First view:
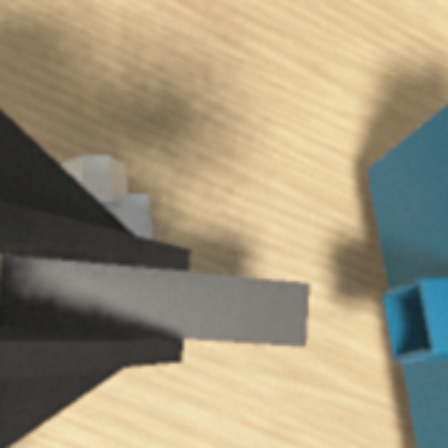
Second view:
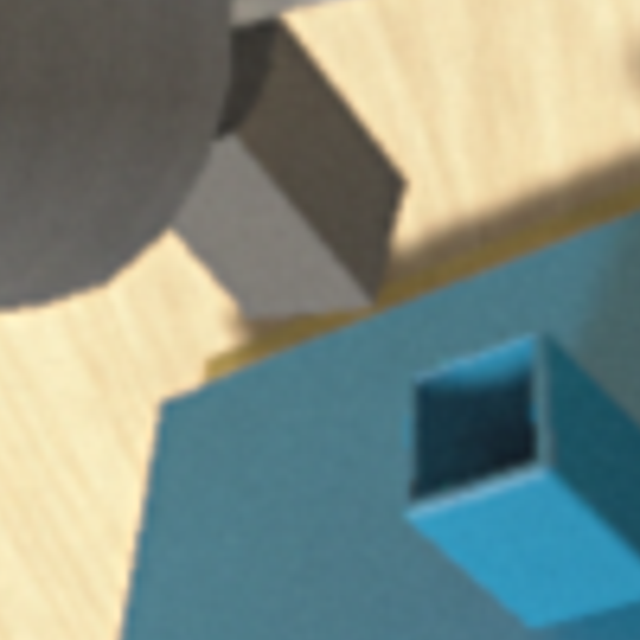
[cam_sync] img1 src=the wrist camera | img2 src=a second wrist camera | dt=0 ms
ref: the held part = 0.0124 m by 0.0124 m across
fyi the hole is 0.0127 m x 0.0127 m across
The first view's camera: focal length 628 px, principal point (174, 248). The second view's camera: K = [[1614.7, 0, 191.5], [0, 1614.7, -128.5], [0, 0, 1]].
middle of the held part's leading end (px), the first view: (296, 314)
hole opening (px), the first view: (406, 321)
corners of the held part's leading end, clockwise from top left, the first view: (287, 286), (309, 285), (306, 344), (284, 340)
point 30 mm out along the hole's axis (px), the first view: (272, 328)
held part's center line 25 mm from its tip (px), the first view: (175, 304)
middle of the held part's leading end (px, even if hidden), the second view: (332, 253)
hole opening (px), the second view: (472, 417)
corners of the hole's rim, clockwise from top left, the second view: (415, 379), (531, 336), (536, 459), (412, 500)
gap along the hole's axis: 24.6 mm
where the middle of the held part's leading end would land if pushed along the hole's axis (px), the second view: (497, 412)
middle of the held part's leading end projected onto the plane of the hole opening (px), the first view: (404, 309)
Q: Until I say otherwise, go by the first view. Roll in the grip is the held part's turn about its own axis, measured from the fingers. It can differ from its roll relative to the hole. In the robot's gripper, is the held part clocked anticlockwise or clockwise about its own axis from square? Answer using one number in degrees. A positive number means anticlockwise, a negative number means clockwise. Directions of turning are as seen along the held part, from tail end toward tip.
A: 0.0
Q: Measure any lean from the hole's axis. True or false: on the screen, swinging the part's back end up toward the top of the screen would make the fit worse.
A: True
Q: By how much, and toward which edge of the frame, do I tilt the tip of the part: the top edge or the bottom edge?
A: 6.6° toward the top edge
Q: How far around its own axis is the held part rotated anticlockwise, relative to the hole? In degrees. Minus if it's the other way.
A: -12.6
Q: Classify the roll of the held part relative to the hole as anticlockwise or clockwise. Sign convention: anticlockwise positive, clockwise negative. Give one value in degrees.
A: -12.6
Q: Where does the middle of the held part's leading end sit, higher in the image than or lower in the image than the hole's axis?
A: higher
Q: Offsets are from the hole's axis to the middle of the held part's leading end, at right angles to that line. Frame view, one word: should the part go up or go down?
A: down
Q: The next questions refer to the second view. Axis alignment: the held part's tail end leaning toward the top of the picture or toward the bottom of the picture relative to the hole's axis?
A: up
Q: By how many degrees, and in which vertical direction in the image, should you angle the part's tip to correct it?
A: 5.1° up
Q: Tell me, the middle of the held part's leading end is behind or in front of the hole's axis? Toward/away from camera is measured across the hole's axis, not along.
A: in front
